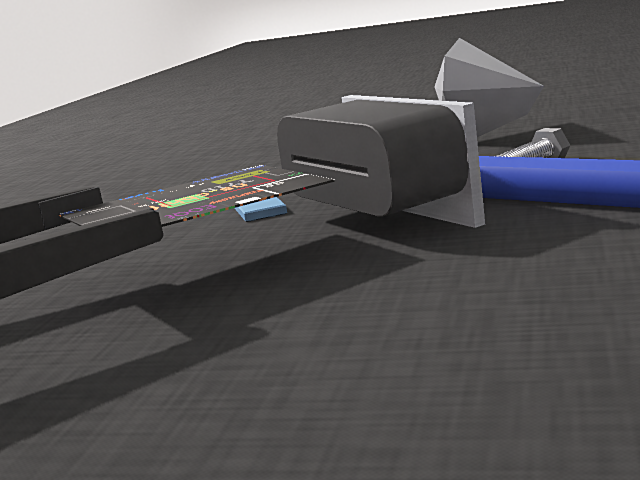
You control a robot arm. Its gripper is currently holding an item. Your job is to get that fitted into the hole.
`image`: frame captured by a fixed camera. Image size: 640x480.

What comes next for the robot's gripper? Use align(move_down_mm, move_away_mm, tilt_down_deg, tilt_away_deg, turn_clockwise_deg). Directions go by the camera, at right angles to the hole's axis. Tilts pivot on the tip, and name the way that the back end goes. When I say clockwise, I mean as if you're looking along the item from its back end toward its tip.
align(0.1, 0.3, 1, 1, 0)
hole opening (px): (327, 164)
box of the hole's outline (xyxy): [292, 156, 366, 174]
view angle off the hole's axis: 60 deg
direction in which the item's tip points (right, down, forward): [0.84, -0.25, 0.49]
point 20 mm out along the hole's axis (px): (283, 176)
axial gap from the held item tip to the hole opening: 14.2 mm
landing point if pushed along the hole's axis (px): (327, 164)
